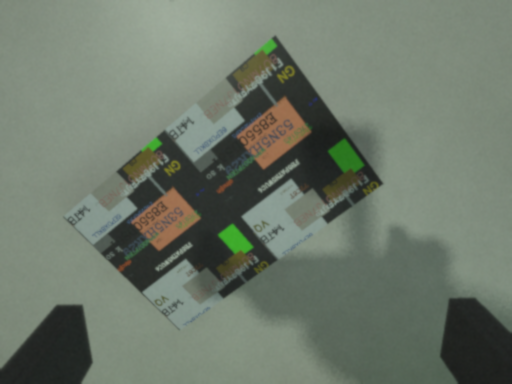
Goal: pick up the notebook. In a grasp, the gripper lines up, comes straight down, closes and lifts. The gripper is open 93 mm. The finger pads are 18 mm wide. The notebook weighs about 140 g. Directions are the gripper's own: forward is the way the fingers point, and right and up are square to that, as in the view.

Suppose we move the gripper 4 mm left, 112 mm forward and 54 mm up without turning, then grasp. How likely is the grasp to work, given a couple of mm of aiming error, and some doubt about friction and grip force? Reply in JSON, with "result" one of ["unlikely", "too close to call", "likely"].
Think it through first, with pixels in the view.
Open fingertips: (159, 99) and (341, 96)
Their height above the table: 8 mm
Way in: clear.
The fingers overlap it by 5 mm from their tips.
They meet a corner or a slope.
That's too steep for friction to hold.
Answer: {"result": "unlikely"}
